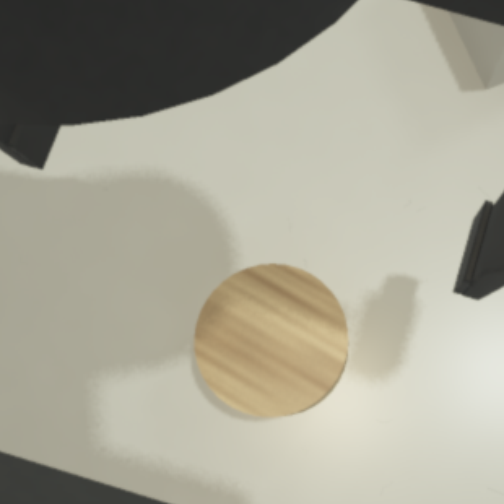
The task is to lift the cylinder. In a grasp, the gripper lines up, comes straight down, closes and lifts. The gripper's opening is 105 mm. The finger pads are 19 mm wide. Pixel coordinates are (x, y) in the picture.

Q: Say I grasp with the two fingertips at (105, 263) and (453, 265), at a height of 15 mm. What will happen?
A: A finger catches its edge, and pushes it aside.
